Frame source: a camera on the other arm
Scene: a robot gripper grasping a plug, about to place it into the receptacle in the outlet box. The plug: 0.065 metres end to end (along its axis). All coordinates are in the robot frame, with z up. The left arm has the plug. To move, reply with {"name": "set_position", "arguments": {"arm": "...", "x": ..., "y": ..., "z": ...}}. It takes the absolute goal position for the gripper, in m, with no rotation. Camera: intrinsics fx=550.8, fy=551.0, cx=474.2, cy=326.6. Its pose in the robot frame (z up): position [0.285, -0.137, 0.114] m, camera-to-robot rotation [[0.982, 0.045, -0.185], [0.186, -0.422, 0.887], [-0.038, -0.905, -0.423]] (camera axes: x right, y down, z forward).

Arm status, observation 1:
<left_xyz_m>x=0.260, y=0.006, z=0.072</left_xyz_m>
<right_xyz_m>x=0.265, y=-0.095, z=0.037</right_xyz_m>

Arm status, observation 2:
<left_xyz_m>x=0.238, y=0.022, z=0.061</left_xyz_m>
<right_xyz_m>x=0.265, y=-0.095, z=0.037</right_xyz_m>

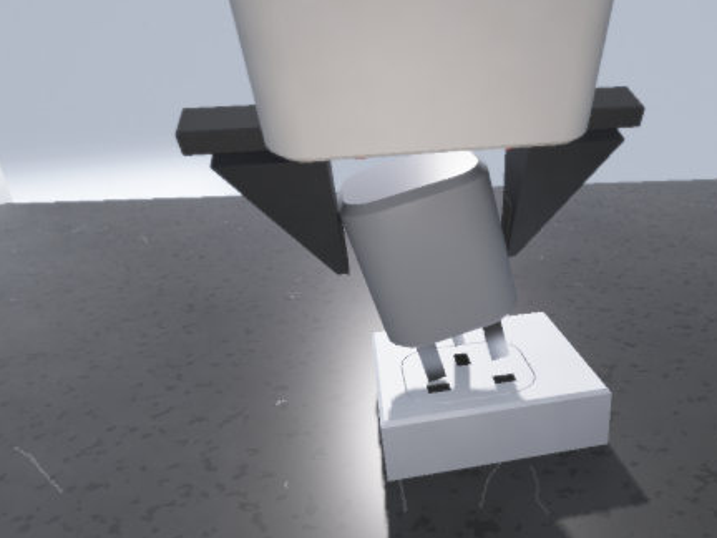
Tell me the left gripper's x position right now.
0.238

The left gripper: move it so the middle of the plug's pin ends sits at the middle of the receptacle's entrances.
{"name": "set_position", "arguments": {"arm": "left", "x": 0.240, "y": 0.017, "z": 0.057}}
